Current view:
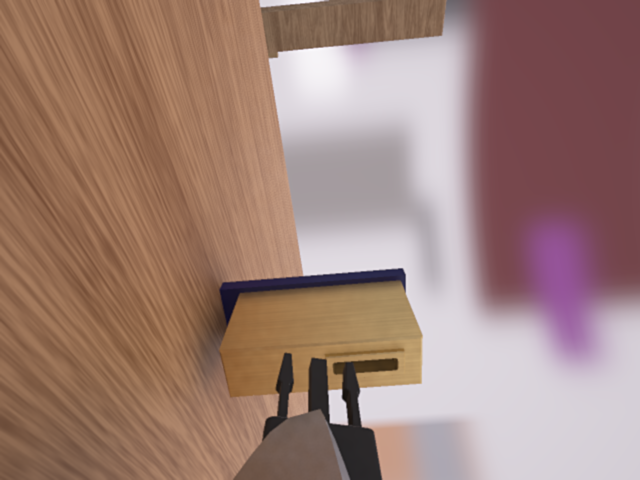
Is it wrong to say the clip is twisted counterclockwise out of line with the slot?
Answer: Yes
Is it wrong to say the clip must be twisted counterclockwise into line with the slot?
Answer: No
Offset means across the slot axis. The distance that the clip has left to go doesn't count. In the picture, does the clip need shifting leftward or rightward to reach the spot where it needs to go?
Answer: It needs shifting rightward.
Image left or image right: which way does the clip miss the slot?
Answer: Image left
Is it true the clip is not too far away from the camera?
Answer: Yes
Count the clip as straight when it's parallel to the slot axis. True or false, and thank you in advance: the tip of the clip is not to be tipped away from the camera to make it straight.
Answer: False
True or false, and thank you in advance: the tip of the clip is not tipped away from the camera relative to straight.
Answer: True
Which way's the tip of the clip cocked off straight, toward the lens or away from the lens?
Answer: Toward
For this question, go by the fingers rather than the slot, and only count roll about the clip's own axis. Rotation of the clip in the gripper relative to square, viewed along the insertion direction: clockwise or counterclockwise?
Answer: Clockwise
